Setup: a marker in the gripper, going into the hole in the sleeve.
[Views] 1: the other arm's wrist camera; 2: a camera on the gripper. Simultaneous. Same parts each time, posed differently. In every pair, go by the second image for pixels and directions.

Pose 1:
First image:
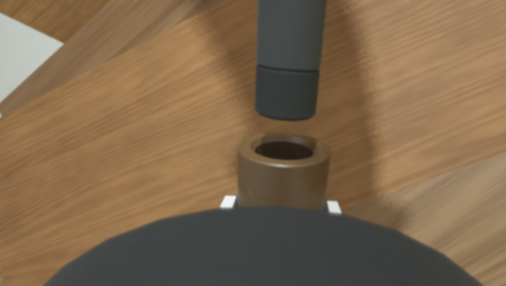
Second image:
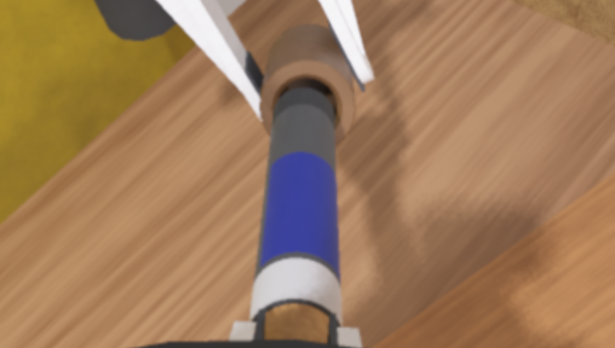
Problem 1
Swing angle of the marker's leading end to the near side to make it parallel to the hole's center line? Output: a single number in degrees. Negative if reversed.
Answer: -2
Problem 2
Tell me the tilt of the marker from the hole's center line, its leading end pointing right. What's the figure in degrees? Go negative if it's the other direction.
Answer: 0
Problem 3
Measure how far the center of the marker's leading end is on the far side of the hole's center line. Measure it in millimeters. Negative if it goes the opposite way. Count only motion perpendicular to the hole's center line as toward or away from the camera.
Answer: -2.1
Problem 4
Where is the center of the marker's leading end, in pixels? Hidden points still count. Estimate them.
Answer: [303, 116]
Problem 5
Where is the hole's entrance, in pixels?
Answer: [307, 109]
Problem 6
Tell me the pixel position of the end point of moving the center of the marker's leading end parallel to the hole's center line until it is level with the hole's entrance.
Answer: [304, 102]

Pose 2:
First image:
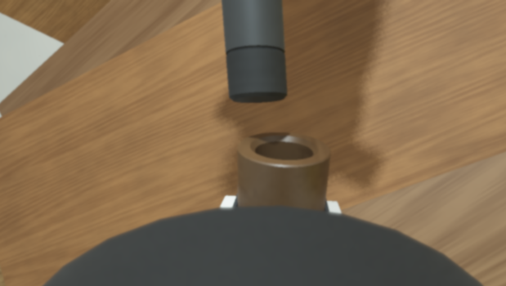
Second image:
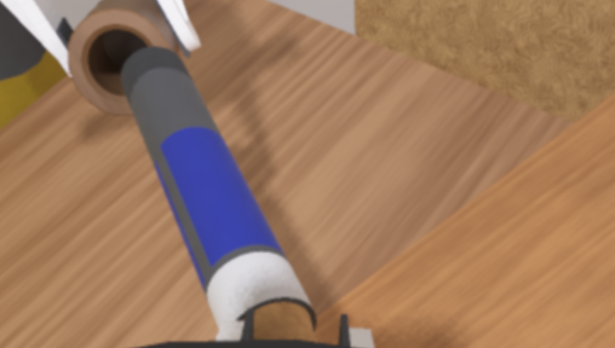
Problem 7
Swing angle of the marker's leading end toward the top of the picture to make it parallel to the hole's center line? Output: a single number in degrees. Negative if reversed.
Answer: -16
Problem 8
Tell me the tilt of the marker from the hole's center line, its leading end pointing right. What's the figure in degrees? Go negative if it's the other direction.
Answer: -14
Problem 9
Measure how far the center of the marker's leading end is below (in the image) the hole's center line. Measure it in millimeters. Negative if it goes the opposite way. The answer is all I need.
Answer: 0.7
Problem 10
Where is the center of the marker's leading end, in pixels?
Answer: [153, 76]
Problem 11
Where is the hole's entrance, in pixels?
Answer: [120, 64]
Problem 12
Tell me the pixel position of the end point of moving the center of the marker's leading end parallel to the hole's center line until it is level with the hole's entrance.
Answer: [156, 66]

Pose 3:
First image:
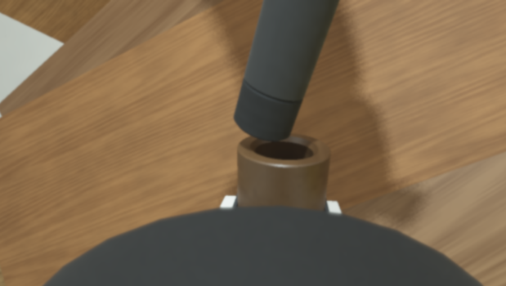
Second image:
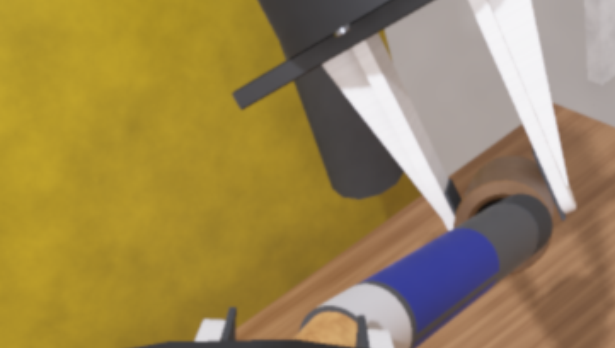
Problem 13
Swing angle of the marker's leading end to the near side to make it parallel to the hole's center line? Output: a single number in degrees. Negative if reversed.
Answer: -2
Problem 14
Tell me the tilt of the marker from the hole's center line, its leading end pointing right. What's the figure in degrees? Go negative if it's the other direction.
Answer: 17
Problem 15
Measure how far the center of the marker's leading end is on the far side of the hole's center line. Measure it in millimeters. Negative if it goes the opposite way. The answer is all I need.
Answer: -4.3
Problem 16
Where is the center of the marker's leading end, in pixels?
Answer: [523, 223]
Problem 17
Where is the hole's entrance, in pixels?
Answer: [502, 229]
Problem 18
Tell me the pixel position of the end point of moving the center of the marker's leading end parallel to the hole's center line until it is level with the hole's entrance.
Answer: [524, 218]

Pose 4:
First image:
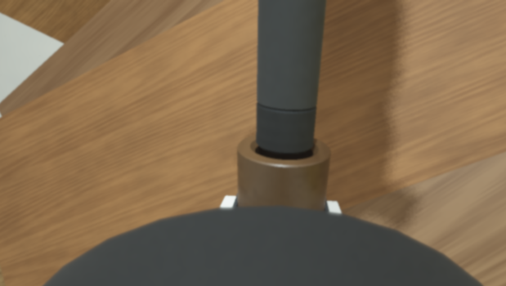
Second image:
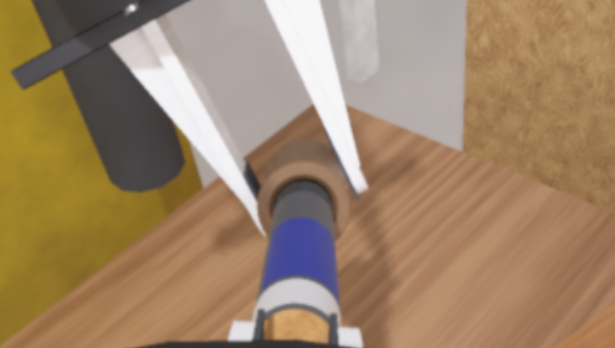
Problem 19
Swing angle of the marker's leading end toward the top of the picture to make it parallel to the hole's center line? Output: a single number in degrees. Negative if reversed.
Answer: 0
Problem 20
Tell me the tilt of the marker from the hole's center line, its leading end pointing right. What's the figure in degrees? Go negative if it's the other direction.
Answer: 0
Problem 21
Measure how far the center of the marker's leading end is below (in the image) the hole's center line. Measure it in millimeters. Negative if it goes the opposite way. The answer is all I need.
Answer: 0.0
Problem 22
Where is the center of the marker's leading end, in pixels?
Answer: [303, 209]
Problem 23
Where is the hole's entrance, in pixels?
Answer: [303, 208]
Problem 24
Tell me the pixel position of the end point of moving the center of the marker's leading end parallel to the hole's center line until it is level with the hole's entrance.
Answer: [303, 208]

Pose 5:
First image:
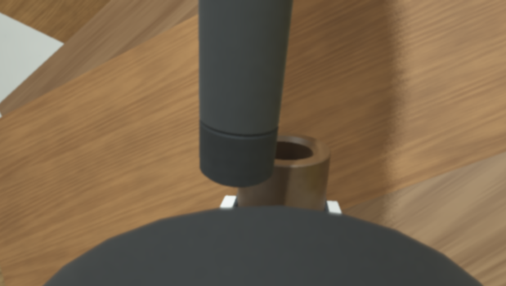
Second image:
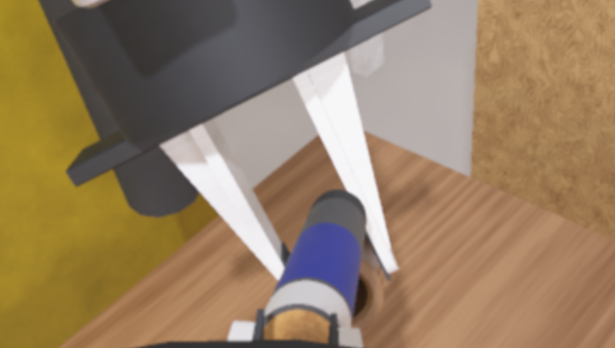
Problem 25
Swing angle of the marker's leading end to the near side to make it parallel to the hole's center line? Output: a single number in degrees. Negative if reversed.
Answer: 3
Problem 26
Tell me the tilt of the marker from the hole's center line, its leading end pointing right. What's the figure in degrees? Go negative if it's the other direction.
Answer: 5
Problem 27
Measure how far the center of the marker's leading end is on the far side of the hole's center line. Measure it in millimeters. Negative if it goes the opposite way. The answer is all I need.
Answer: -26.5
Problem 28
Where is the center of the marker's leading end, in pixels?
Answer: [338, 217]
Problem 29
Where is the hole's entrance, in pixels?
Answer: [340, 297]
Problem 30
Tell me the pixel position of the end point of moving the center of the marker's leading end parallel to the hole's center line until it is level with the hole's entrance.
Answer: [338, 214]

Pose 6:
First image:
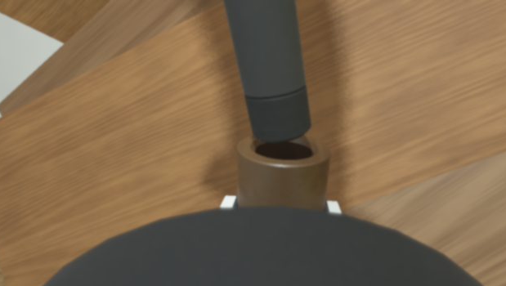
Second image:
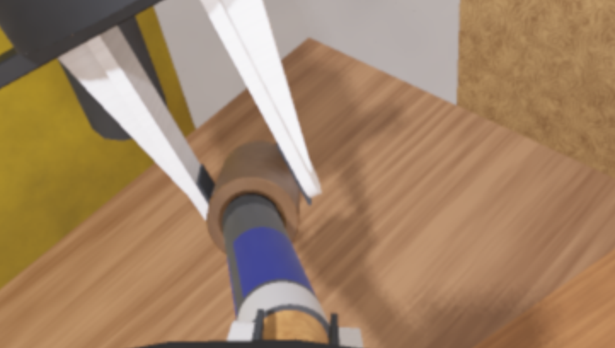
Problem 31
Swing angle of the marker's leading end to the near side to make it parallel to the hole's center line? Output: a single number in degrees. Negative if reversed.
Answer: 11
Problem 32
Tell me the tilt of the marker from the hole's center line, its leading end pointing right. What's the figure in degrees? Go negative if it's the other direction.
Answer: -7
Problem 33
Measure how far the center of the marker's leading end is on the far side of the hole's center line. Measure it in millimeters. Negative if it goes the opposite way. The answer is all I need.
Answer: -1.8
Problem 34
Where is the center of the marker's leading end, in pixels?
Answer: [250, 222]
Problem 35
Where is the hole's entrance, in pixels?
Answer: [252, 222]
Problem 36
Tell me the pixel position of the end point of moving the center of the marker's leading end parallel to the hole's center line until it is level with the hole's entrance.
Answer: [252, 216]
